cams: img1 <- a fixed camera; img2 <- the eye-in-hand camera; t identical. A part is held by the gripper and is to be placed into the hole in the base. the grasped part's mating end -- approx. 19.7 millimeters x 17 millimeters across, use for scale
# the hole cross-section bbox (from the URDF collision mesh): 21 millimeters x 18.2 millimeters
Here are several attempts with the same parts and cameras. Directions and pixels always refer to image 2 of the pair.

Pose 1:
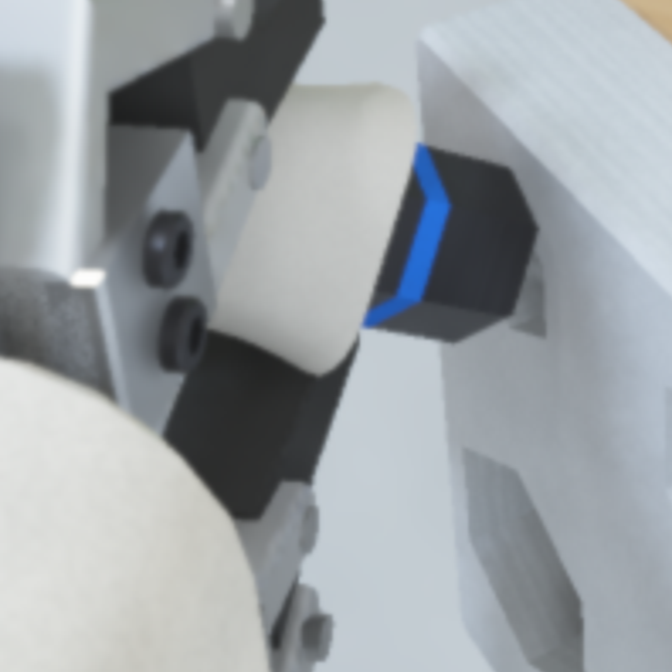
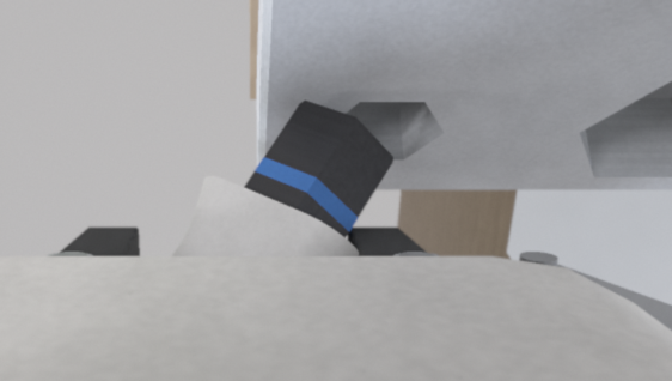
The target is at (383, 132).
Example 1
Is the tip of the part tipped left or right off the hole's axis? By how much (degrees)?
33.5 degrees right
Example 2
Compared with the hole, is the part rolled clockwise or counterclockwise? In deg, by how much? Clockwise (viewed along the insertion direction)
21.8 degrees counterclockwise
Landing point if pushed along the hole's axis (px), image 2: (341, 109)
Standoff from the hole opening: 5.5 mm

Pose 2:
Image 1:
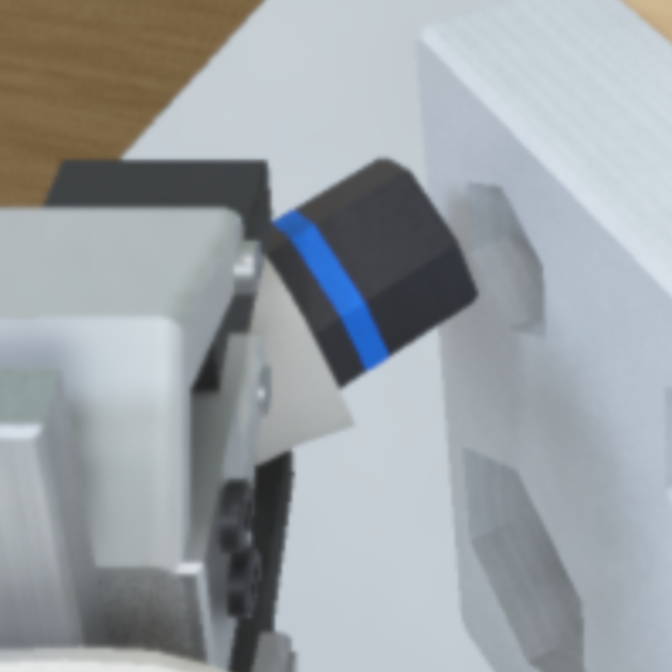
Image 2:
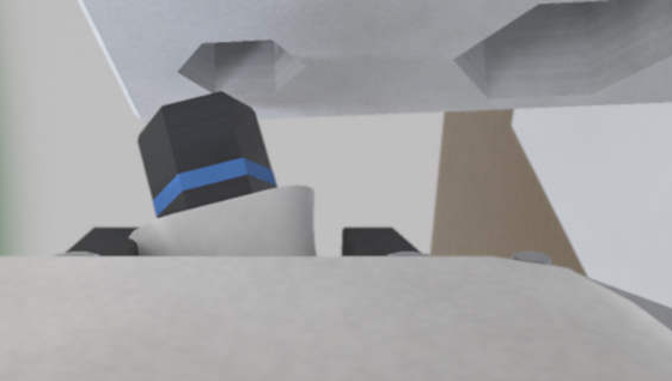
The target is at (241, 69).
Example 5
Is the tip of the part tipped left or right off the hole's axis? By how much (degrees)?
14.2 degrees left
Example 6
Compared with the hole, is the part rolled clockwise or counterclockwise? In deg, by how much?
4.2 degrees clockwise
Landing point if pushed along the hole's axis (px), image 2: (194, 75)
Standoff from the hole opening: 7.9 mm

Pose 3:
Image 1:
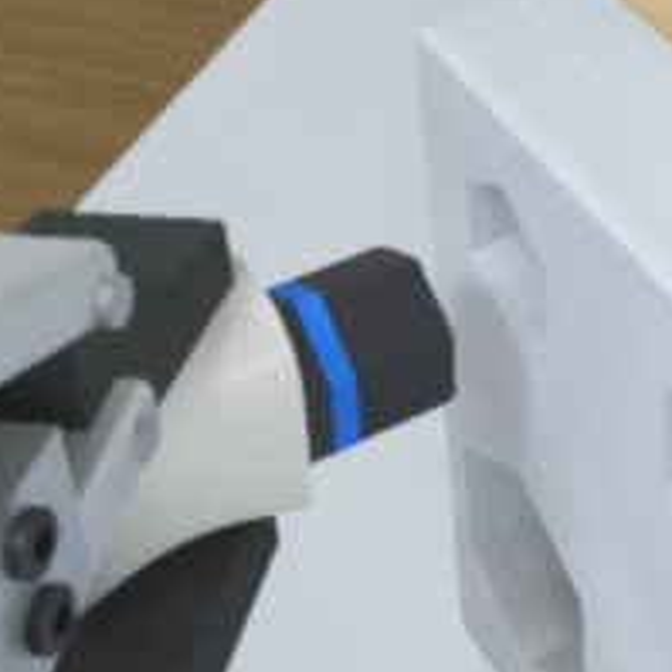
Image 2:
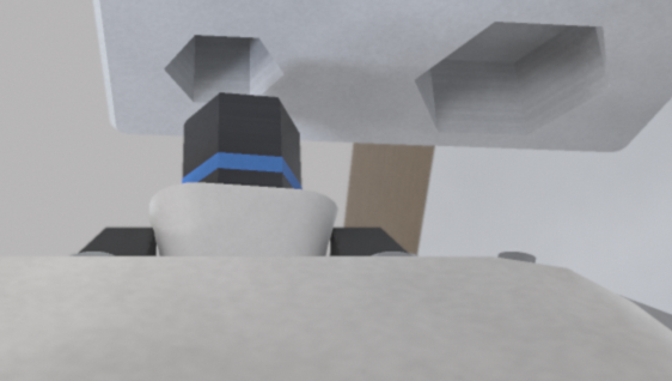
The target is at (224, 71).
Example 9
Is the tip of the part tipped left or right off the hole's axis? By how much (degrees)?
0.0 degrees
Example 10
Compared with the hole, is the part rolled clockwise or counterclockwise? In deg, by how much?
3.8 degrees clockwise
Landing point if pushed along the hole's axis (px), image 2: (242, 70)
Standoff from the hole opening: 11.0 mm

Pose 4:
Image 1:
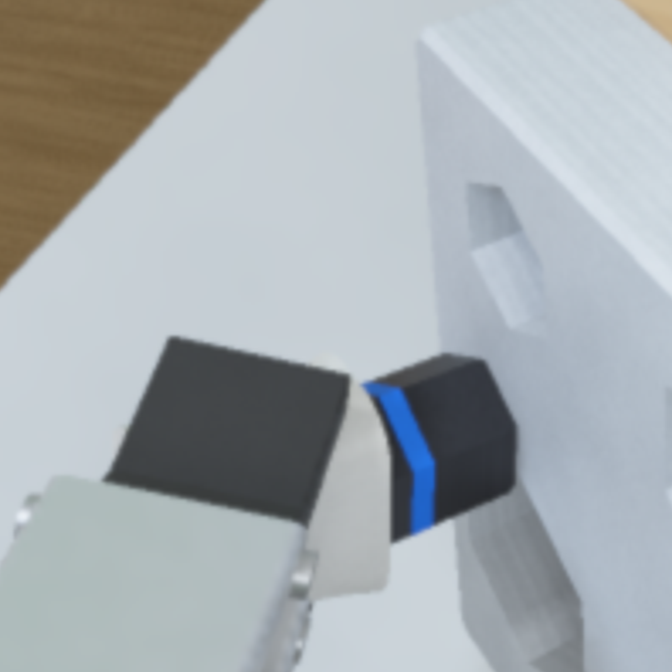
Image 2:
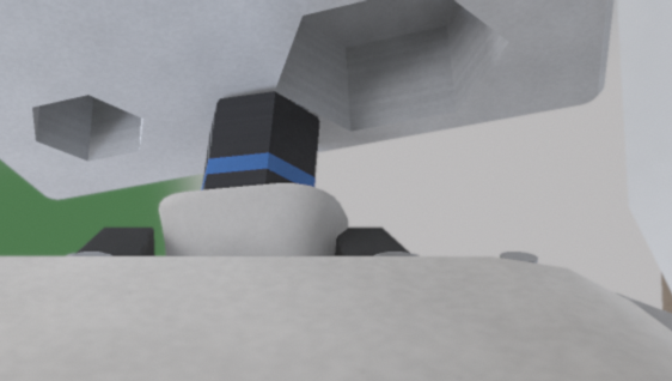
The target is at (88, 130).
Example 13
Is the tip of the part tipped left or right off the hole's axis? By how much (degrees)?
6.1 degrees right
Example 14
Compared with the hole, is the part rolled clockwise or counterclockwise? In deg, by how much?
1.1 degrees counterclockwise
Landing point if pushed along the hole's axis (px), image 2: (263, 117)
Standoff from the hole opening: 1.1 mm
